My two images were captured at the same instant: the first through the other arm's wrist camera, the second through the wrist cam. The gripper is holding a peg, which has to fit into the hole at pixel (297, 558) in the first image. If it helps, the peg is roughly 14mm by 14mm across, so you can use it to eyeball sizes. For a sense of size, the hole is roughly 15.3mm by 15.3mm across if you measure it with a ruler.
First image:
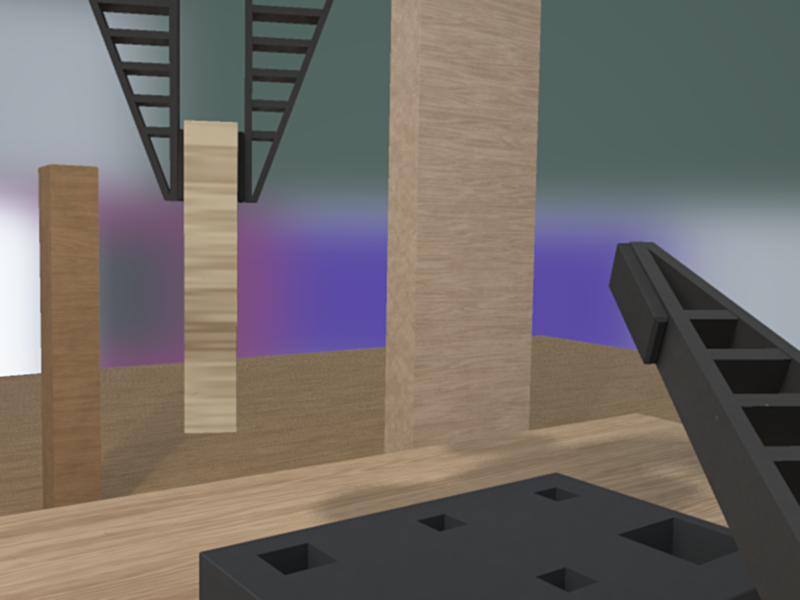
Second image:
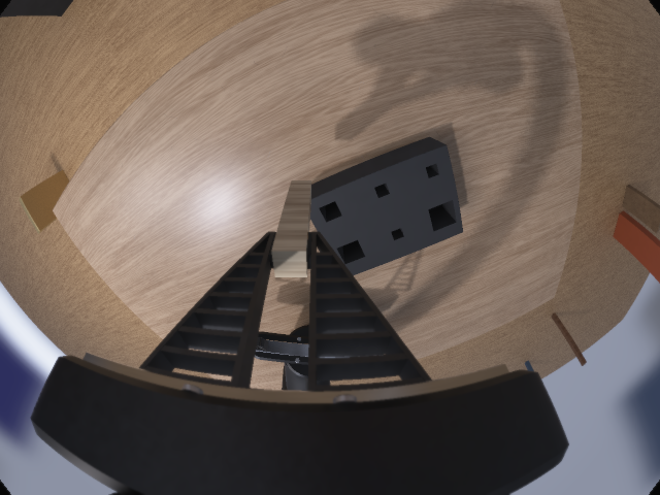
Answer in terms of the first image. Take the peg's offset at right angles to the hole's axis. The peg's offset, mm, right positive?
-22.8 mm
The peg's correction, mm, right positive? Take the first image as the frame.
22.8 mm
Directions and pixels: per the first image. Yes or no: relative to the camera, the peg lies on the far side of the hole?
Yes
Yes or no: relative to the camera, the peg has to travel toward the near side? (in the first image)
Yes
